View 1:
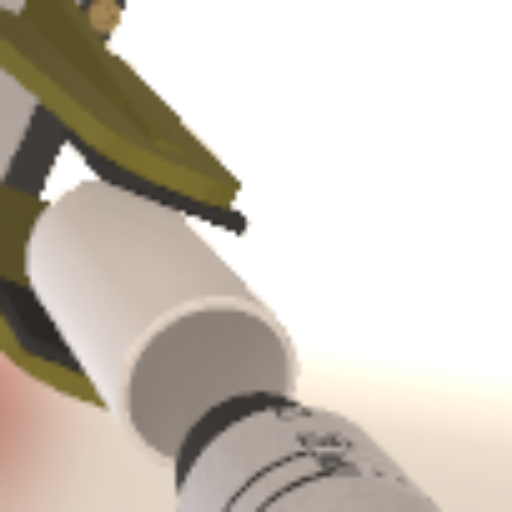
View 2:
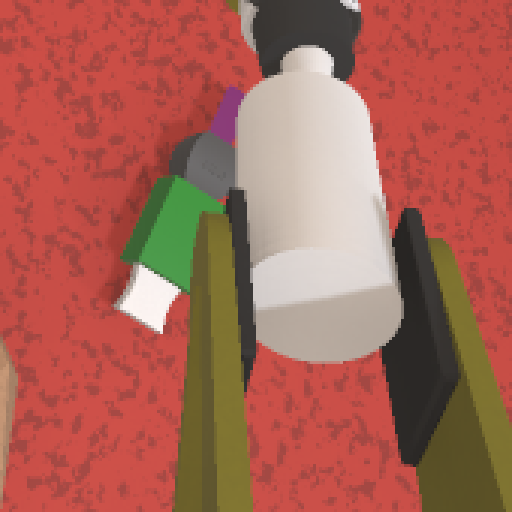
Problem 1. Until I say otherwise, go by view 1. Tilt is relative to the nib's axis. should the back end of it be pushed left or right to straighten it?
right

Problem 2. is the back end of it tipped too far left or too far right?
left

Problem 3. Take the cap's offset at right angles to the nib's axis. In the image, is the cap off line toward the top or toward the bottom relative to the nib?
Toward the top

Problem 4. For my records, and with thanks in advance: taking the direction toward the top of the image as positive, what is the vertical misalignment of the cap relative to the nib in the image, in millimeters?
+2 mm

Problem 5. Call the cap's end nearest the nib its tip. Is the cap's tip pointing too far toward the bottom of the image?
Yes

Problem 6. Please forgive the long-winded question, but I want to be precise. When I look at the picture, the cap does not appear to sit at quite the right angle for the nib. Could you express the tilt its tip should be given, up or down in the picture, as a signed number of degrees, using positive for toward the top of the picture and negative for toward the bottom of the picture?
+7°
